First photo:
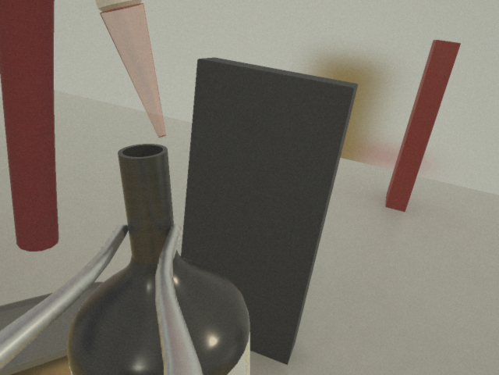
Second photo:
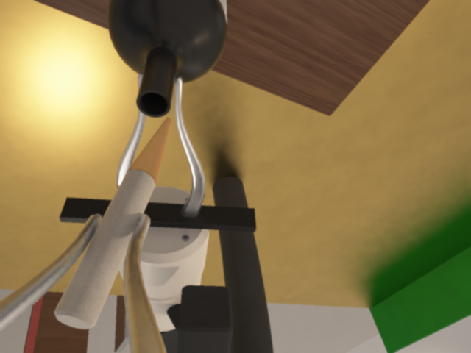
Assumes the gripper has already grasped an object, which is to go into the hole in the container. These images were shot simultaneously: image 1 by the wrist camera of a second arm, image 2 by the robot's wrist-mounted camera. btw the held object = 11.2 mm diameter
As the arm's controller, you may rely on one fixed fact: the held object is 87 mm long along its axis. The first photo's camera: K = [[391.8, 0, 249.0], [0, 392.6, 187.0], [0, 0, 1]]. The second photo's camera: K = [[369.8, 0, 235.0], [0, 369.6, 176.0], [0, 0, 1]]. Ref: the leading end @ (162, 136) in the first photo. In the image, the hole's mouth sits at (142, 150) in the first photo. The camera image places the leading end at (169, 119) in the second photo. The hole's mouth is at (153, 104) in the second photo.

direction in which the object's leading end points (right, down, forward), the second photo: [0.18, -0.73, 0.66]
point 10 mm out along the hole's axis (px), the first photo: (139, 117)
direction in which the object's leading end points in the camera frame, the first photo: [0.20, 0.89, 0.42]
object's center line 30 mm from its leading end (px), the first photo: (127, 26)
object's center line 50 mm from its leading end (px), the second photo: (124, 212)
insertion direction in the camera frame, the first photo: [0.00, 0.92, 0.39]
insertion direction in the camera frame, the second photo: [-0.03, -0.74, 0.68]
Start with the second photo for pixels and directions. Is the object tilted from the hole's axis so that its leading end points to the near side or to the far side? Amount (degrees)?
near side, 3.9 deg
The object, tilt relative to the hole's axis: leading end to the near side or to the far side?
near side
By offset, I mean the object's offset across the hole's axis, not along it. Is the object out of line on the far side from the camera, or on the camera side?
On the far side from the camera, 2 mm.
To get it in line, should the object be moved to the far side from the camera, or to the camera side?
To the camera side, 2 mm.
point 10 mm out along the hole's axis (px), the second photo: (150, 118)
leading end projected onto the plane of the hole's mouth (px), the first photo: (163, 154)
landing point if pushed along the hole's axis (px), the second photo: (170, 111)
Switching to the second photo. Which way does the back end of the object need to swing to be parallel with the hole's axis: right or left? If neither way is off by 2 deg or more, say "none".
right
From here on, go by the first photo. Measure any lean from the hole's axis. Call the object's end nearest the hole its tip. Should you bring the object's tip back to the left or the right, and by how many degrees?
The left, 11.9°
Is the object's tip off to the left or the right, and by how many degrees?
The right, 11.9°
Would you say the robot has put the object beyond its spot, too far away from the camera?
No
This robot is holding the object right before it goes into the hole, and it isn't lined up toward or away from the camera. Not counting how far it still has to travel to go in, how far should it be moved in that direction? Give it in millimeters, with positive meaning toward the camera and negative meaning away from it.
-5 mm
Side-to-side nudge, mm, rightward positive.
-6 mm
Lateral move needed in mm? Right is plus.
-6 mm
